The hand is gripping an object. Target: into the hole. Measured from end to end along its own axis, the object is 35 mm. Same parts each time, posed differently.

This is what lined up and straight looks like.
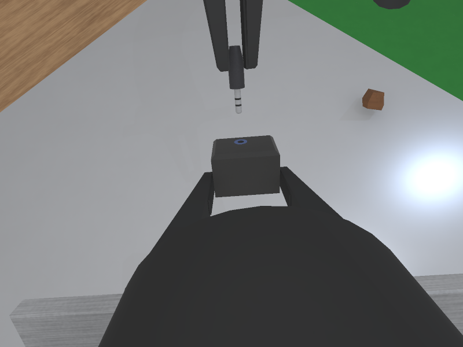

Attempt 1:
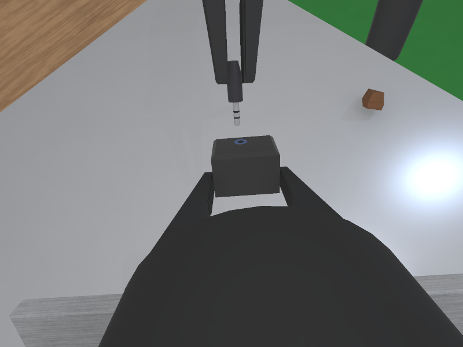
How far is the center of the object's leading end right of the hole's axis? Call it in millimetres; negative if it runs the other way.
-1.3
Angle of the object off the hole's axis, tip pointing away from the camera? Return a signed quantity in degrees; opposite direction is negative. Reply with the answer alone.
0.0
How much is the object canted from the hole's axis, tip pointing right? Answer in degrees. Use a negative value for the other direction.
0.0
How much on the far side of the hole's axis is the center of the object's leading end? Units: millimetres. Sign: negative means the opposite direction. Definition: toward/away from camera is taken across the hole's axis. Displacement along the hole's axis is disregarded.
0.3
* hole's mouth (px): (240, 141)
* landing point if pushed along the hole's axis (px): (238, 141)

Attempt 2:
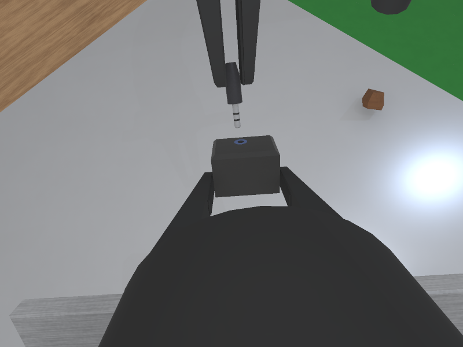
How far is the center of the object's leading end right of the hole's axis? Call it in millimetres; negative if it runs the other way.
-1.2
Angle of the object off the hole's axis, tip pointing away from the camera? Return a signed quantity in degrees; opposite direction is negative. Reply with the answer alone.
-4.0
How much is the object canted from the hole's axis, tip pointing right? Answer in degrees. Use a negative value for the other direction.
2.5
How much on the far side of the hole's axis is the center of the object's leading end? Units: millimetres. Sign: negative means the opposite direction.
-3.0
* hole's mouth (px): (240, 141)
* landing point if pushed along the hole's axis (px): (238, 143)

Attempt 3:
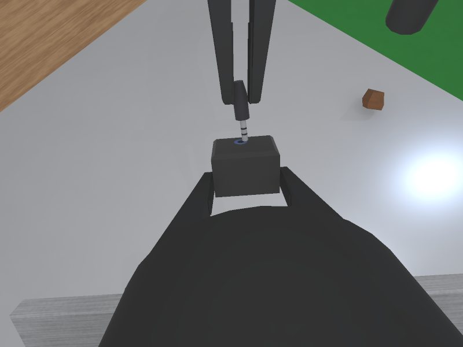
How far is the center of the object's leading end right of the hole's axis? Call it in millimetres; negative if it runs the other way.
2.8
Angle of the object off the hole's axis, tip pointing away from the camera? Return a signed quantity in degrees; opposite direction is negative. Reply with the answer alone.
0.8
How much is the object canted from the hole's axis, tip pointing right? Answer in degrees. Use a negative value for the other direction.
3.5
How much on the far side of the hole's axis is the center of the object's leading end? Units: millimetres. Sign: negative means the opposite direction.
0.5
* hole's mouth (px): (240, 141)
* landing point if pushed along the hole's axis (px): (245, 141)

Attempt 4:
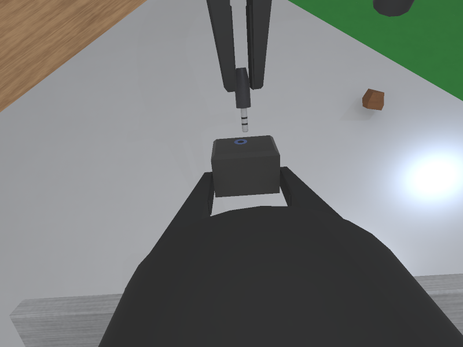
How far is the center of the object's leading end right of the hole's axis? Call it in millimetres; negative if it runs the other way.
3.1
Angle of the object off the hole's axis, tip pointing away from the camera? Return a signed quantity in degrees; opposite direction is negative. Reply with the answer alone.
-7.4
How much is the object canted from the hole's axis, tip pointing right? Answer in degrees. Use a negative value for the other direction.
0.7
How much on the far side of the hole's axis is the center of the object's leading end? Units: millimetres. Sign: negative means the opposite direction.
-2.2
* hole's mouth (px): (240, 141)
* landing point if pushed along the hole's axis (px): (245, 142)

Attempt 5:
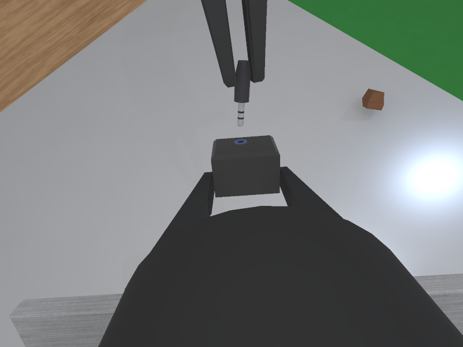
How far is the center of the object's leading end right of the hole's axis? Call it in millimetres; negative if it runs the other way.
0.4
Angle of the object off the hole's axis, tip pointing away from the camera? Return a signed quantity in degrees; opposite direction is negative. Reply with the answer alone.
-0.9
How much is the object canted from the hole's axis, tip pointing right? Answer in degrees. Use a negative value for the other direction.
-6.1
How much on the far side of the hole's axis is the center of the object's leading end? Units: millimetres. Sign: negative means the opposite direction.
-2.1
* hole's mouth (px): (240, 141)
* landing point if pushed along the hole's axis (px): (241, 143)

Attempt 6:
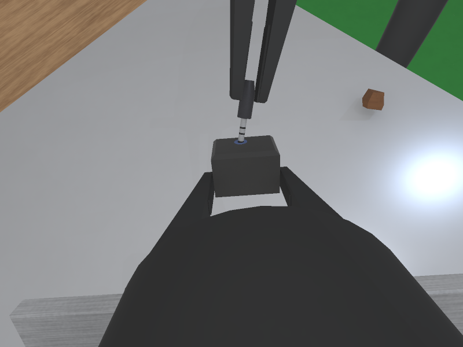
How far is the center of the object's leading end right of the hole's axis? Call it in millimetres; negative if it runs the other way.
0.1
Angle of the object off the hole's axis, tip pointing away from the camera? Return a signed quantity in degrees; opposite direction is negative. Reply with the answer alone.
-9.4
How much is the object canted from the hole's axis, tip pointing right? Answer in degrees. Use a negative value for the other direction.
-11.6
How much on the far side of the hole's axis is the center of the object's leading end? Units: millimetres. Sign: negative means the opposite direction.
-0.1
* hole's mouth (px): (240, 141)
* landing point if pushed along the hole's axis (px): (240, 141)
